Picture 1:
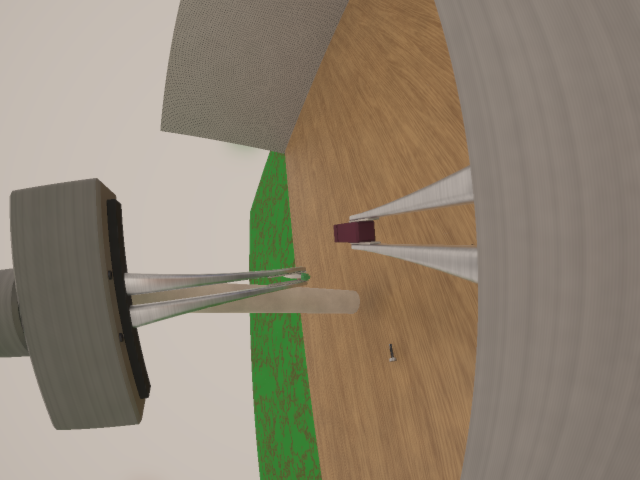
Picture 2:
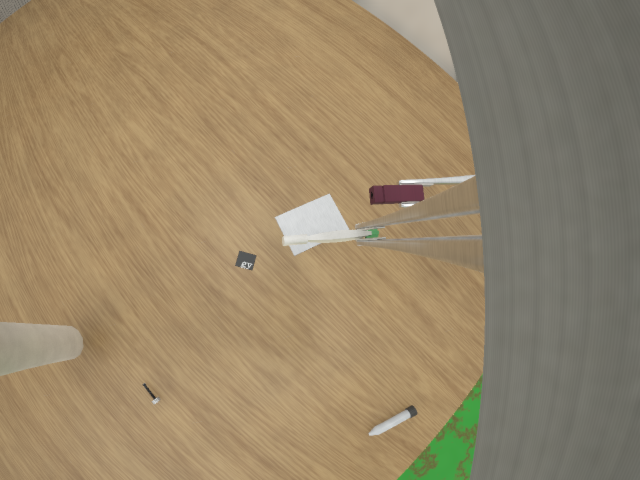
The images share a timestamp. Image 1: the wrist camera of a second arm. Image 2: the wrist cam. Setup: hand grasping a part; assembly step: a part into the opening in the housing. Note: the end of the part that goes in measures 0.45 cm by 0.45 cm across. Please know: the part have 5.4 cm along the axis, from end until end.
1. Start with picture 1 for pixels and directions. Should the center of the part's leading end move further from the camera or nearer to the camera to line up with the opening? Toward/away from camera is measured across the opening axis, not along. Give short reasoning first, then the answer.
Picture 1: tip at [307, 277], opening at [342, 233]
Picture 2: tip at [377, 233], opening at [371, 195]
Let g be the gap along the axis, d the offset away from picture 1's camera, and s the offset downward in picture 1
s ≈ 30.4 mm
In picture 1 it looks 23.8 mm out along the axis: 0.35 g - 0.91 d + 0.2 s = 23.8
In picture 2 it looks -2.2 mm out along the axis: 0.96 g + 0.27 d - 0.11 s = -2.2
Solving: g = 6.0 mm, d = -17.2 mm
So: further

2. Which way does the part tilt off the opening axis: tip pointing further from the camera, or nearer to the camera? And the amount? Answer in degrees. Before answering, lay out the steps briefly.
Tip at [307, 277]
20 mm back along its center line: [295, 275]
If it were straight, that would be at [300, 273]
The difference has a component of 4.3 px nearer to the camera
At about 1.42 px/mm, that's 4.3 / 1.42 = 3.0 mm
Its rear end leans asin(3.0 / 20) = 9° that way, so its tip points further from the camera
So: further, 9°

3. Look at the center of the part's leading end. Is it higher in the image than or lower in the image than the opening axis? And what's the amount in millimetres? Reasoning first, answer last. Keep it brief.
Tip at [307, 277], opening at [342, 233]
Gap along the axis ≈ 6.0 mm
Pushed straight in, it lands at [309, 278]
Its miss has a component of 49.5 px toward the bottom of the picture
Scale that way ≈ 1.63 px/mm
Offset = 49.5 / 1.63 = 30.4 mm
So: lower, 30.4 mm
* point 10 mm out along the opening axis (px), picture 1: [337, 233]
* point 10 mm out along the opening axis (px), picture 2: [357, 195]
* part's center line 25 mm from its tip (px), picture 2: [336, 236]
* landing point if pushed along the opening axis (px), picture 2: [387, 232]
